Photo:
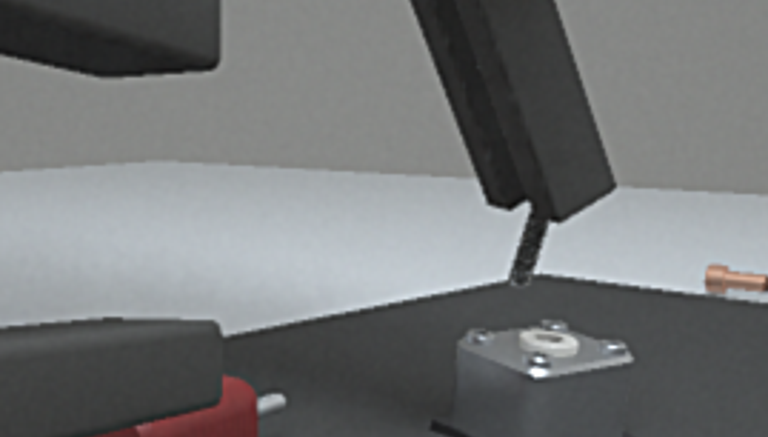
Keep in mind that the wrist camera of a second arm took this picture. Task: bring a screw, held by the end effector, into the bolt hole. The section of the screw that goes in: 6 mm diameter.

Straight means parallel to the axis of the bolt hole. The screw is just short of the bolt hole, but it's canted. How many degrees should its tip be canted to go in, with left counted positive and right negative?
-11°

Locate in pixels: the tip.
(517, 284)

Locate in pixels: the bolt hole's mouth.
(548, 338)

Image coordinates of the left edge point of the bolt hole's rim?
(533, 336)

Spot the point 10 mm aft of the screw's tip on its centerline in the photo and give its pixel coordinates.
(530, 245)

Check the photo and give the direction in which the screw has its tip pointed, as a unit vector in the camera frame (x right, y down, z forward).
[-0.27, 0.94, 0.21]

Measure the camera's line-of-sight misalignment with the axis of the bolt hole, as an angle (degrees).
75

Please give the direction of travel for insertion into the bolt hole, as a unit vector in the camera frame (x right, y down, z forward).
[-0.08, 0.97, 0.22]

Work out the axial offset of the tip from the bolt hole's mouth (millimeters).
12.3

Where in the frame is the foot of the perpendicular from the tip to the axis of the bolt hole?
(554, 288)

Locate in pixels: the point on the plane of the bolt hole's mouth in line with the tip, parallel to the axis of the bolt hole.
(512, 333)
